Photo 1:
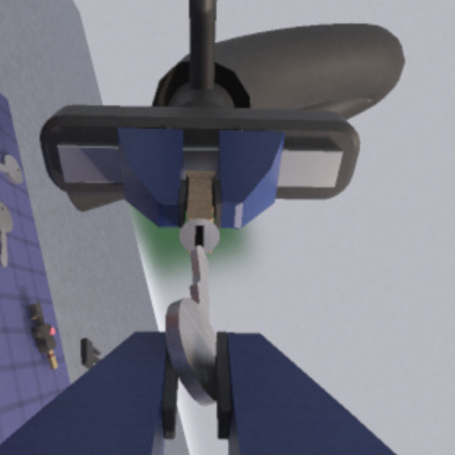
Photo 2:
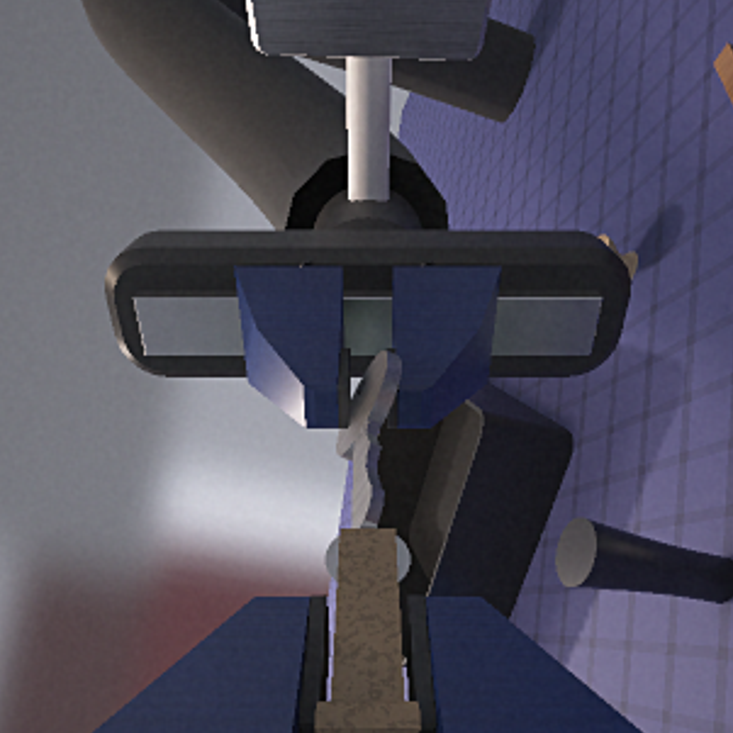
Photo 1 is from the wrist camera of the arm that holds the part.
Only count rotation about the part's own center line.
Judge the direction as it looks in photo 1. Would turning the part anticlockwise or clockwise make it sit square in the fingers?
Clockwise
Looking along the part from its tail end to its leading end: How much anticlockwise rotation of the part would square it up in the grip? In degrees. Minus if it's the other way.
-28
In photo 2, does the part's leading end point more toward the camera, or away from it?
Toward
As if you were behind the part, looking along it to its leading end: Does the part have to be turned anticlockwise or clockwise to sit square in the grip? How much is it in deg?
28° clockwise
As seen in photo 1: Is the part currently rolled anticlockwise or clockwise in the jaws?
Anticlockwise
